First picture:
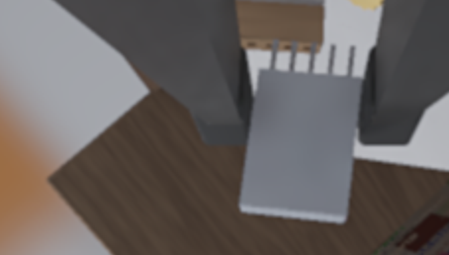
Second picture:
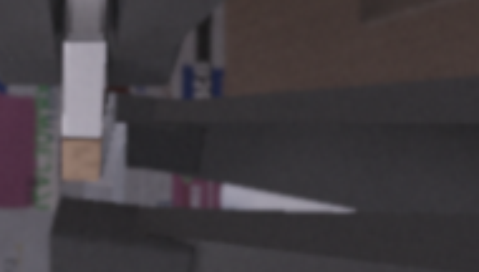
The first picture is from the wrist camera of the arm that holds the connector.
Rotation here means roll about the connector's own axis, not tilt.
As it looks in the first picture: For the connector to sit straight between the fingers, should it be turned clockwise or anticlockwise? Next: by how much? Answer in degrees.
0°
